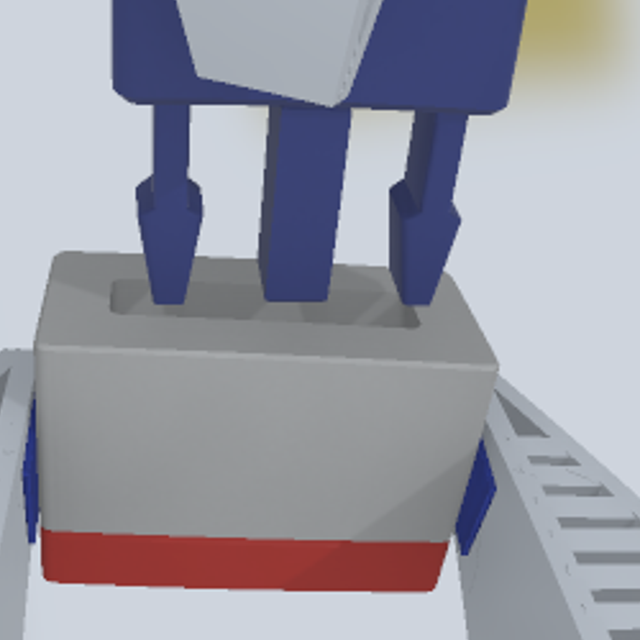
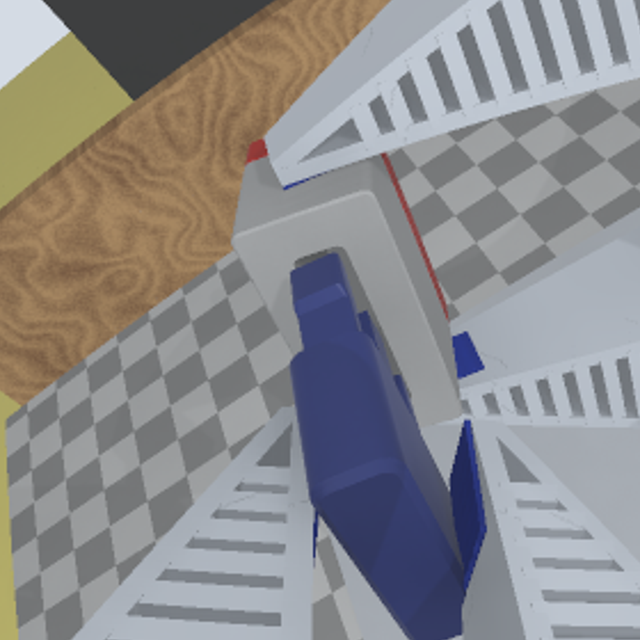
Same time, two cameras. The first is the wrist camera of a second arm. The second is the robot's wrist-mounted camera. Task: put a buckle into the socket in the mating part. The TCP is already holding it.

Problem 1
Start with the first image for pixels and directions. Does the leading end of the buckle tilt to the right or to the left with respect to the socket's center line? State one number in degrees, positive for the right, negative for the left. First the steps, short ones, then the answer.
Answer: Leading end at (290, 283)
10 mm back along its center line: (300, 196)
If it were straight, that would be at (302, 190)
The difference has a component of 1.3 px to the left
At about 10.61 px/mm, that's 1.3 / 10.61 = 0.1 mm
Its tail end leans asin(0.1 / 10) = 1° that way, so its leading end points to the right
Answer: 1

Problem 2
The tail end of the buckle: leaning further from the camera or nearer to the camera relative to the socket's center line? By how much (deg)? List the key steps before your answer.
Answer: Leading end at (290, 283)
10 mm back along its center line: (300, 196)
If it were straight, that would be at (302, 190)
The difference has a component of 5.3 px nearer to the camera
At about 3.74 px/mm, that's 5.3 / 3.74 = 1.4 mm
Its tail end leans asin(1.4 / 10) = 8° that way, so its leading end points further from the camera
Answer: nearer, 8°

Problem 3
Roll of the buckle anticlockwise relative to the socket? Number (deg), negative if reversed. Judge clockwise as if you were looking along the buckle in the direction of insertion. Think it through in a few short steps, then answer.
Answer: Across its leading end, its midline runs from (152, 283) to (423, 285)
Matched to the socket, that would run from (152, 281) to (424, 287)
So it's rolled about 2° anticlockwise
Answer: 2

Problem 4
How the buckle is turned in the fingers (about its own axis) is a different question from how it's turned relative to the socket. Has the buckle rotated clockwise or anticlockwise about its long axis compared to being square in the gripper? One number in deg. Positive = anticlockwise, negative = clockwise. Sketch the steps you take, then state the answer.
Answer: Across its leading end, its midline runs from (152, 283) to (423, 285)
Square in the fingers, that would run from (166, 248) to (423, 323)
So it's rolled about 28° anticlockwise
Answer: 28
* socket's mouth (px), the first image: (265, 302)
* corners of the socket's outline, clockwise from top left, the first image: (112, 278), (407, 293), (423, 329), (108, 314)
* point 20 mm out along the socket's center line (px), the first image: (286, 110)
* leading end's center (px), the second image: (351, 332)
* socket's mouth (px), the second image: (356, 334)
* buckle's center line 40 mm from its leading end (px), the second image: (404, 548)
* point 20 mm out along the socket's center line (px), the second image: (358, 429)
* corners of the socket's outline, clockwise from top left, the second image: (291, 260), (342, 243), (413, 400), (368, 412)
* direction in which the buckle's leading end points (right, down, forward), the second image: [-0.10, -0.70, 0.70]
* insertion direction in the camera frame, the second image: [0.04, -0.72, 0.69]
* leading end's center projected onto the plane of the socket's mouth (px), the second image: (351, 323)
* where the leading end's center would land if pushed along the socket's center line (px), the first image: (288, 303)
